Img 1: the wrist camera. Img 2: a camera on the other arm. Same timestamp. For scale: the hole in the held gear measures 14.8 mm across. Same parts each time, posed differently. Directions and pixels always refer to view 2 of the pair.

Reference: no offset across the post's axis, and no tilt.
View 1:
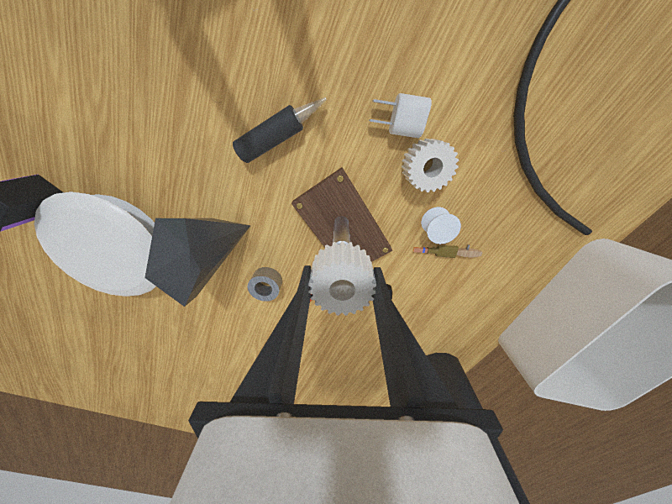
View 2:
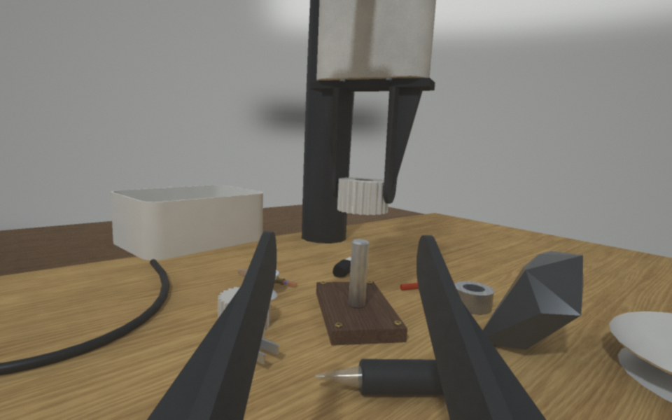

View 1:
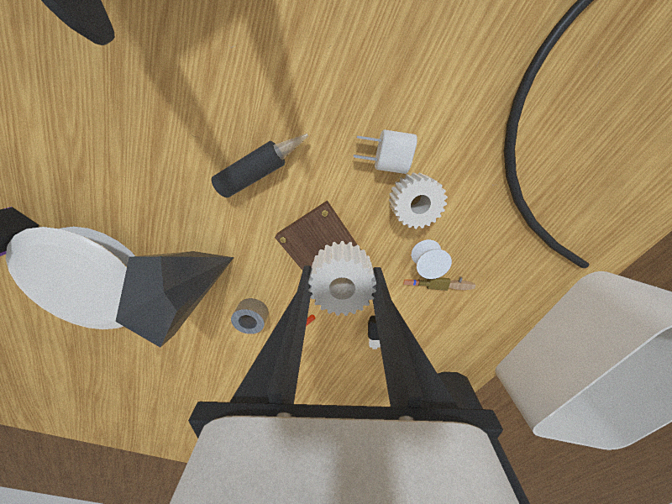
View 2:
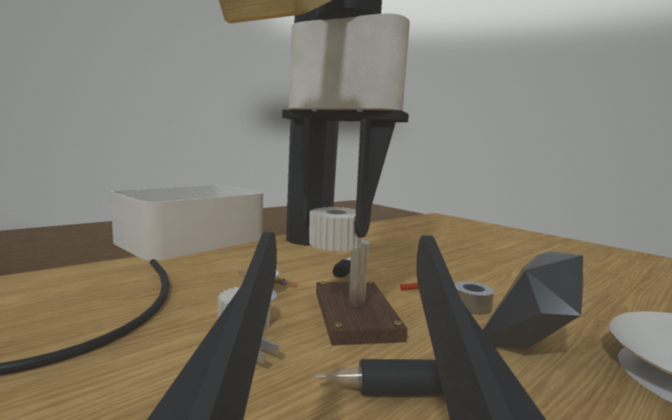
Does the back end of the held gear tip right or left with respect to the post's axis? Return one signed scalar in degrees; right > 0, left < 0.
-1
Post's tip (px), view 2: (360,240)
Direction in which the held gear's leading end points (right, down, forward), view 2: [-0.03, 0.98, 0.21]
